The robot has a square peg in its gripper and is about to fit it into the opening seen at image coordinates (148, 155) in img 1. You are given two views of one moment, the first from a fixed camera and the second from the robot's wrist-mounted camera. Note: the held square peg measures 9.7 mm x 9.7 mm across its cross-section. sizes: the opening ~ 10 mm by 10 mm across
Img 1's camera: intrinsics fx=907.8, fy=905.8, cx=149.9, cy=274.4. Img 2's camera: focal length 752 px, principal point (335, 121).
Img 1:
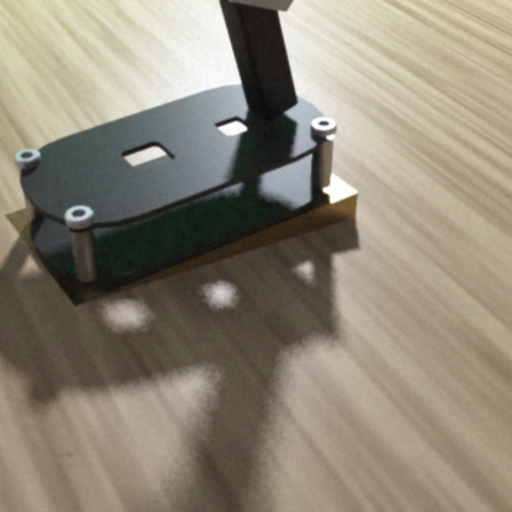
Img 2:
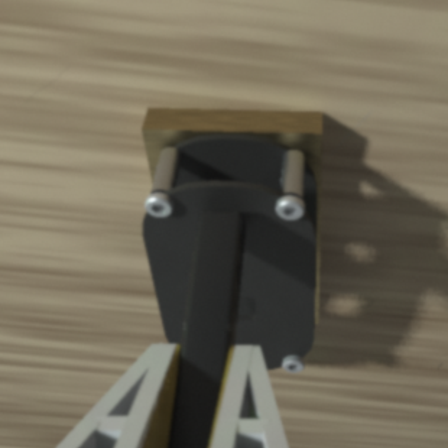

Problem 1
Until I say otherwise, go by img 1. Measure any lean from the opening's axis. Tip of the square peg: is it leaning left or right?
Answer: Right.
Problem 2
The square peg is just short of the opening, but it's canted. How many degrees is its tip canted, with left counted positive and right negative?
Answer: -12°
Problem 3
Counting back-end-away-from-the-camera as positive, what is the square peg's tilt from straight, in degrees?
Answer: -7 degrees
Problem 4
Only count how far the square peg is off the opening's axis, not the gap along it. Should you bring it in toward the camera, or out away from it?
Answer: In toward the camera
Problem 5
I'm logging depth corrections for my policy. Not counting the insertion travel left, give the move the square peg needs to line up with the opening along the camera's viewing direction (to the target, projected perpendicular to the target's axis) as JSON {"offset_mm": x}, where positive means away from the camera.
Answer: {"offset_mm": -18.5}
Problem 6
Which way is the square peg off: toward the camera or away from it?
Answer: Away from the camera, 18.5 mm.
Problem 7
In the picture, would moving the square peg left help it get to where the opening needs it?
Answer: Yes
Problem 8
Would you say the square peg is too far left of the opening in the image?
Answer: No
